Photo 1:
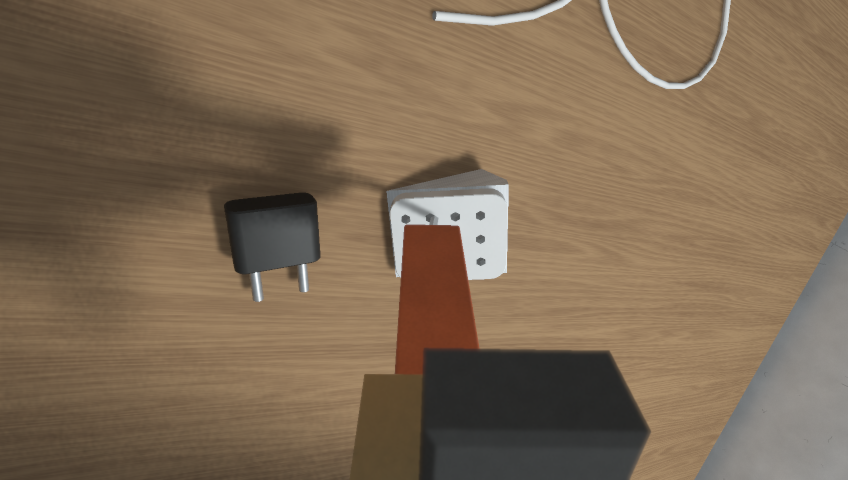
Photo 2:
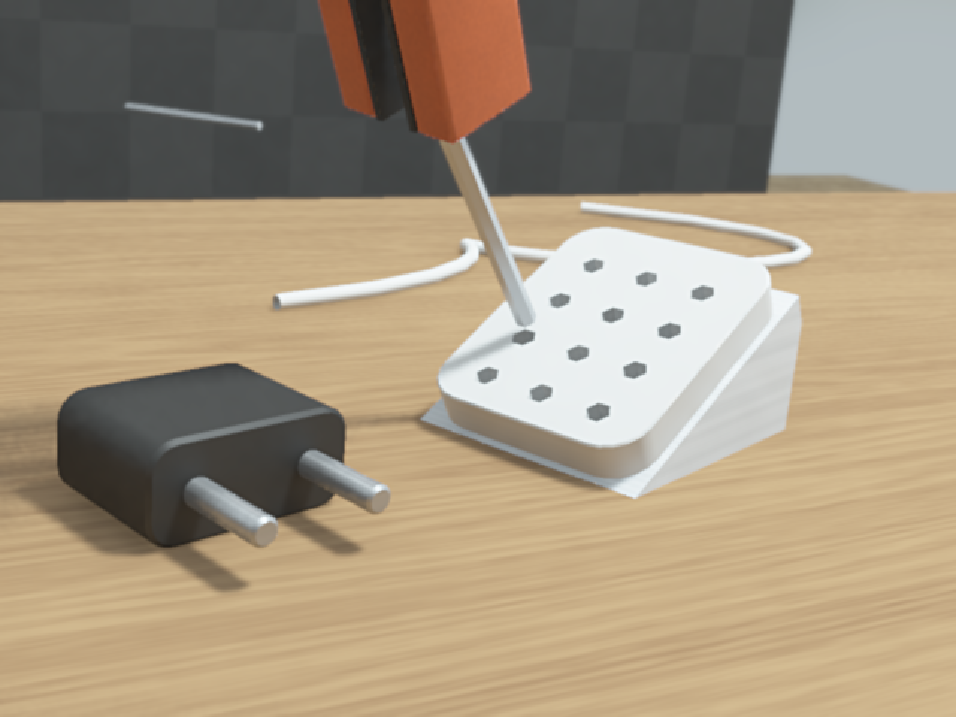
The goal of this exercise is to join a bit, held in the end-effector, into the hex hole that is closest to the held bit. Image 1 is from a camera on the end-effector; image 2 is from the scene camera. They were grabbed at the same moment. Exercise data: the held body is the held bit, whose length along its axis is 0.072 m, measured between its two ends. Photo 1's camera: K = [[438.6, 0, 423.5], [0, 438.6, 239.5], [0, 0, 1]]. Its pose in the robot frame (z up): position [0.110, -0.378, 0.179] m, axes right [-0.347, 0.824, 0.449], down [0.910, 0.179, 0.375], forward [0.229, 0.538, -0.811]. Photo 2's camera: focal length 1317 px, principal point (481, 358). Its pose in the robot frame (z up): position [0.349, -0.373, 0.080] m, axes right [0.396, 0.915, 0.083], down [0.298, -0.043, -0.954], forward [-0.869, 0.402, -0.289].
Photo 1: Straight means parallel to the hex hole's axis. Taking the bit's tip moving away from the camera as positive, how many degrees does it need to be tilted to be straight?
-5.2°
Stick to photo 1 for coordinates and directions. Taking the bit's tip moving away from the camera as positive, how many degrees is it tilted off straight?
5.2°
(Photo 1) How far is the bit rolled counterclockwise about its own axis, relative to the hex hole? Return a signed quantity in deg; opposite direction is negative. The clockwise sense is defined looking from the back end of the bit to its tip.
-5.4
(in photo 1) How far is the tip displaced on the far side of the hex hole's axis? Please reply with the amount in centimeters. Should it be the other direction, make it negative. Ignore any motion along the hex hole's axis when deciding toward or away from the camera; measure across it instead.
-0.03
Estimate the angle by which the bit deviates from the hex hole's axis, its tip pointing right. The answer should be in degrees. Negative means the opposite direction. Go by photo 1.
3.4
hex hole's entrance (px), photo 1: (430, 218)
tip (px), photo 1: (434, 219)
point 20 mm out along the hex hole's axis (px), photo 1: (429, 237)
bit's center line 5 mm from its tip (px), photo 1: (433, 223)
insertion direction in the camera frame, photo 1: [0.03, -0.45, 0.89]
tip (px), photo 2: (527, 321)
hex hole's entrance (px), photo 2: (523, 337)
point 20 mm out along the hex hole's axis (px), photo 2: (499, 247)
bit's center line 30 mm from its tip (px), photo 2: (470, 184)
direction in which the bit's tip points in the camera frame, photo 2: [0.33, 0.74, 0.58]
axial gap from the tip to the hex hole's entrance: 0.21 cm
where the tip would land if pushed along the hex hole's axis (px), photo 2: (529, 330)
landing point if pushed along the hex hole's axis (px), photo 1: (434, 217)
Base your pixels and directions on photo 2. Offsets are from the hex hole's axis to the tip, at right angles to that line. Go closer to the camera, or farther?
Closer.
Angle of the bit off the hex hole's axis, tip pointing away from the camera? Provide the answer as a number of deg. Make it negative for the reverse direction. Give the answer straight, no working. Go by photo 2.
-1.9
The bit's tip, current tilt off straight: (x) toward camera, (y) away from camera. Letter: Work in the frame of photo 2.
x
